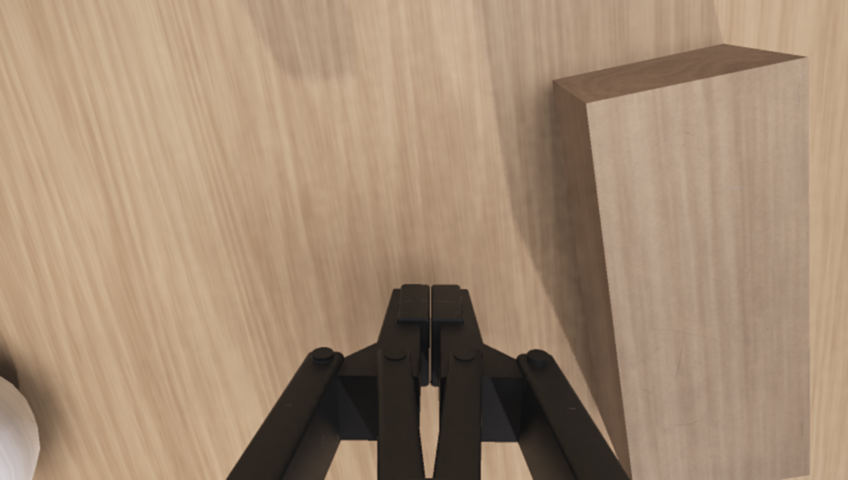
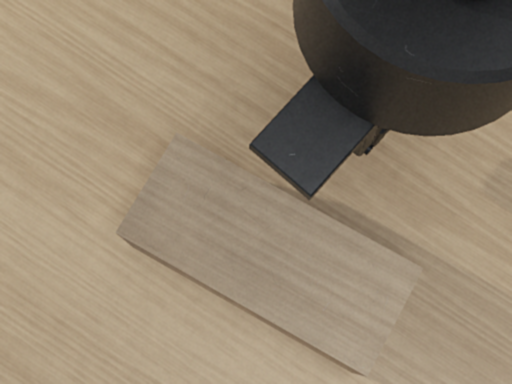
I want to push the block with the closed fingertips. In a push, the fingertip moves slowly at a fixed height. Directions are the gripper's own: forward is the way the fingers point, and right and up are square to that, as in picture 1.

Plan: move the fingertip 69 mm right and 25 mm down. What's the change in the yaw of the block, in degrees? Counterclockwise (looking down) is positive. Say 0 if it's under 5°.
25
